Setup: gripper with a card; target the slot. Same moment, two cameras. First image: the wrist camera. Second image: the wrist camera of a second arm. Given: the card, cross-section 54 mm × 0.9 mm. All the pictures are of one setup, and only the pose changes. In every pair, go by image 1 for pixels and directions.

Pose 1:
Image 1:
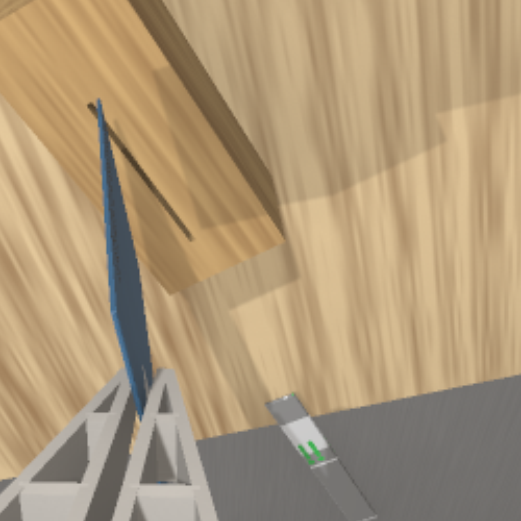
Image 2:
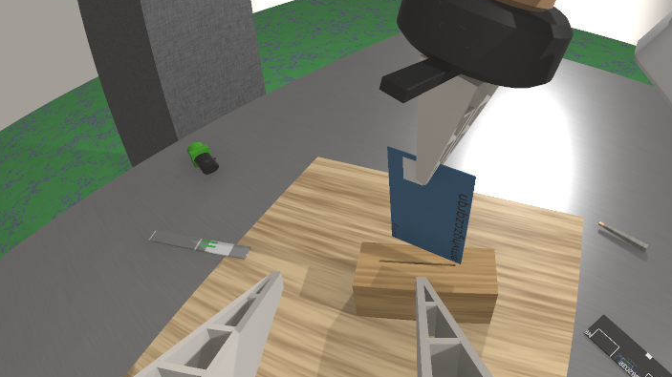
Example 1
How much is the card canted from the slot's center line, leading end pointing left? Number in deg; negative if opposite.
6
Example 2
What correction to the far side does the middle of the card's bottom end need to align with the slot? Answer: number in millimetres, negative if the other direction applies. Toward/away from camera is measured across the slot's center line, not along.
2.1
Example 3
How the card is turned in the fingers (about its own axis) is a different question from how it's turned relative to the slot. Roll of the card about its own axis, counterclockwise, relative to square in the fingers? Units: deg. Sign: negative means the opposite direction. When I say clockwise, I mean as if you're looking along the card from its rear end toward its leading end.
7
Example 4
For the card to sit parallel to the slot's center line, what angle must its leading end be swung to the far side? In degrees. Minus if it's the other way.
-5
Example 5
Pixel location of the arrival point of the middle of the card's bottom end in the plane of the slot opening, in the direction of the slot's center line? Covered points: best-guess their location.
x=121, y=169
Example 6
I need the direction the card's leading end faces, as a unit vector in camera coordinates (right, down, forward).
[-0.20, -0.49, 0.85]

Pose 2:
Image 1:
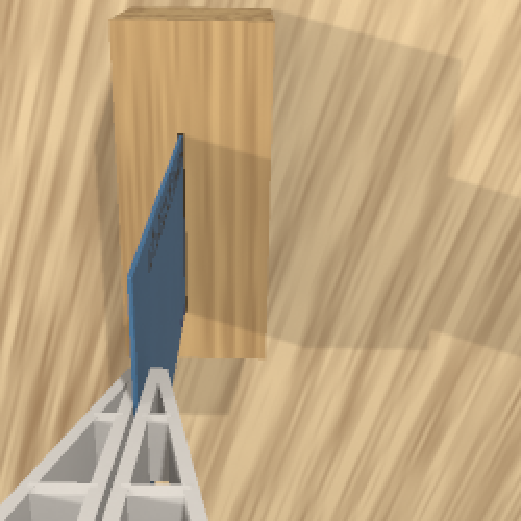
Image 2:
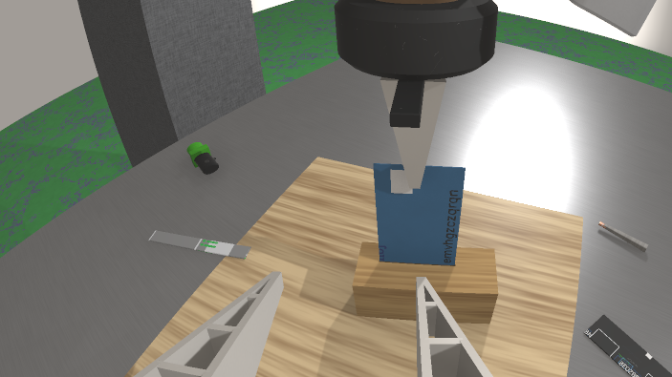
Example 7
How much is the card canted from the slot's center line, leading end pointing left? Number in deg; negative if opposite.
0
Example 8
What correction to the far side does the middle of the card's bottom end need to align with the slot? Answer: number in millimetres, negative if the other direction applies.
0.0
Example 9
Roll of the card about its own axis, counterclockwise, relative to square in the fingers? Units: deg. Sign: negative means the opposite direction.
0
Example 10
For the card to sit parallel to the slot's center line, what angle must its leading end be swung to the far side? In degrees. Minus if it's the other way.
0
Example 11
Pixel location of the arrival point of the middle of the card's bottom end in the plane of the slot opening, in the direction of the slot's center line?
x=182, y=227
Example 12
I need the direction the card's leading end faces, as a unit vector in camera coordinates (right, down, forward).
[0.01, -0.34, 0.94]

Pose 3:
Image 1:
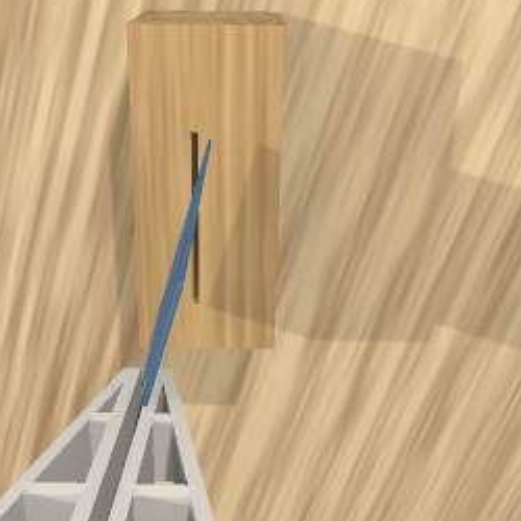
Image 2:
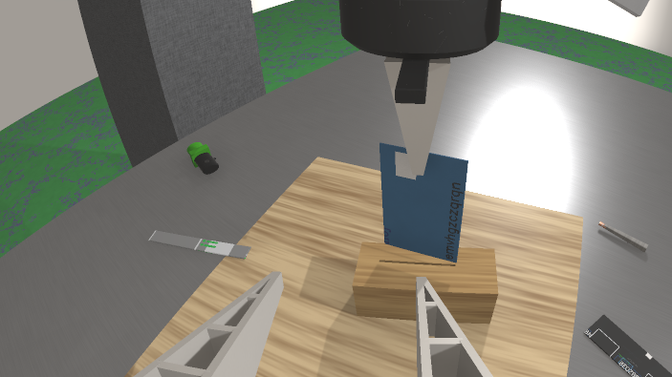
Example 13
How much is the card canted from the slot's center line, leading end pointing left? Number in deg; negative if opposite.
0
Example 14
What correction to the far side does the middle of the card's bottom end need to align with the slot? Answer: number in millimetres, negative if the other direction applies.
1.2
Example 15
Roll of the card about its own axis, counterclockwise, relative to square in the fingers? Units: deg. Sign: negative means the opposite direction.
-16
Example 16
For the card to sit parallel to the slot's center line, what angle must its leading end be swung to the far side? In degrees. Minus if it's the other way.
0
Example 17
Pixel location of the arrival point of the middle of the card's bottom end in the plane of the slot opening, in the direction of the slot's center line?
x=187, y=216
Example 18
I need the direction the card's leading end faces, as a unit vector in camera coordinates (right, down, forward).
[0.01, -0.34, 0.94]

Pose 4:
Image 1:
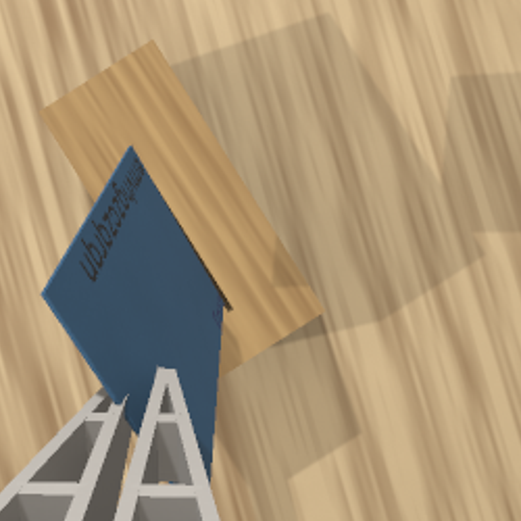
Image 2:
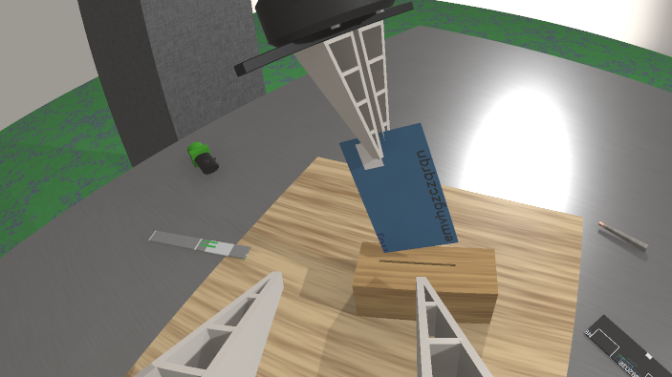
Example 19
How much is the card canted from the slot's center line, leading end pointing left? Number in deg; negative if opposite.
1
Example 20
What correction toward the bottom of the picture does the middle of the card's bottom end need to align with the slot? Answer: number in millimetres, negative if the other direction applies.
2.7
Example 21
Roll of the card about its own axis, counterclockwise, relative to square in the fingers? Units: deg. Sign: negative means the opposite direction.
28
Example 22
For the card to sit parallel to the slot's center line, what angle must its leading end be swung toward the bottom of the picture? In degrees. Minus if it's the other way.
22
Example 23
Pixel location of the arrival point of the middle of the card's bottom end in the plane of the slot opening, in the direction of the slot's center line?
x=185, y=226
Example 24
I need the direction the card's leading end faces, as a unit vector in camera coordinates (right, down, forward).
[0.01, -0.34, 0.94]

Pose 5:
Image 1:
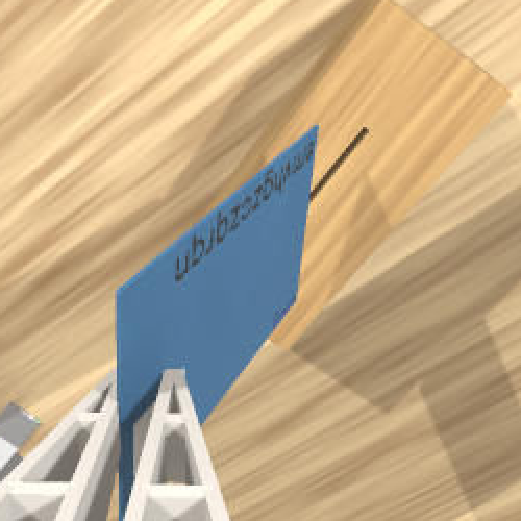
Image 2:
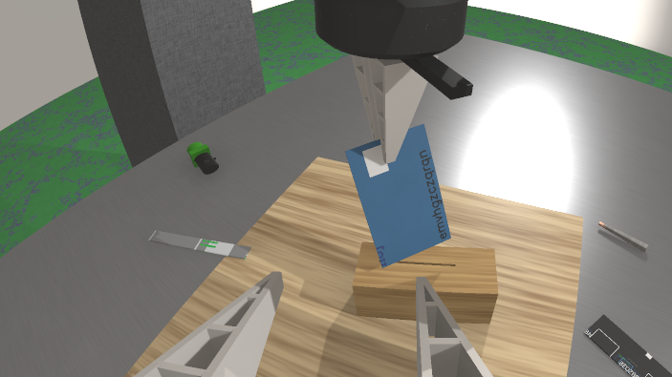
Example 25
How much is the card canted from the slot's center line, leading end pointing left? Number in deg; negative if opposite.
-21
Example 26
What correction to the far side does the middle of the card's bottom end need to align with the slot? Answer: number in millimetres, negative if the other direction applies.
0.1
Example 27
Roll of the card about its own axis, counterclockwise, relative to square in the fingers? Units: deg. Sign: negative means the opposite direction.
-4
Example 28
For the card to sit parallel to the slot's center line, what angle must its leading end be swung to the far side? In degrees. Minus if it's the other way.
4
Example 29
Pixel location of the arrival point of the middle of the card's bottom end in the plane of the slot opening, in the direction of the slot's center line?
x=306, y=203
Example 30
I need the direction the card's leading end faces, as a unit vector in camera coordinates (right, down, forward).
[0.45, -0.38, 0.81]

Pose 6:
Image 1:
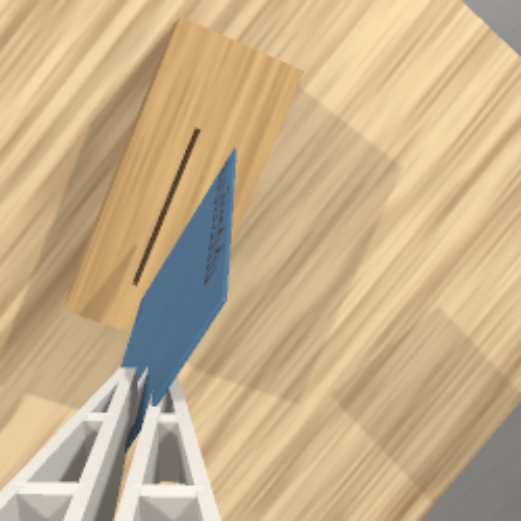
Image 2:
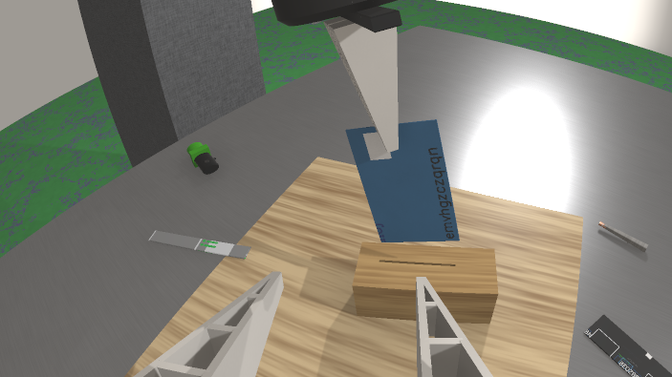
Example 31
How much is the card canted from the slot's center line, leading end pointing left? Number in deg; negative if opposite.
-9
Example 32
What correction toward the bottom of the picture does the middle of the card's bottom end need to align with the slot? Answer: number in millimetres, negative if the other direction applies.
-0.3
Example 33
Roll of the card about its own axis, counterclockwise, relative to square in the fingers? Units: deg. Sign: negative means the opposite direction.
-30
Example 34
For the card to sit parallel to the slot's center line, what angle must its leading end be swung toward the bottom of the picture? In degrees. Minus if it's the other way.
10
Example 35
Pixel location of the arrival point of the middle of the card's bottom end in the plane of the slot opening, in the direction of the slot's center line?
x=180, y=208
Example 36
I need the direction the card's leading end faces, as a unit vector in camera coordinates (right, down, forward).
[0.01, -0.34, 0.94]
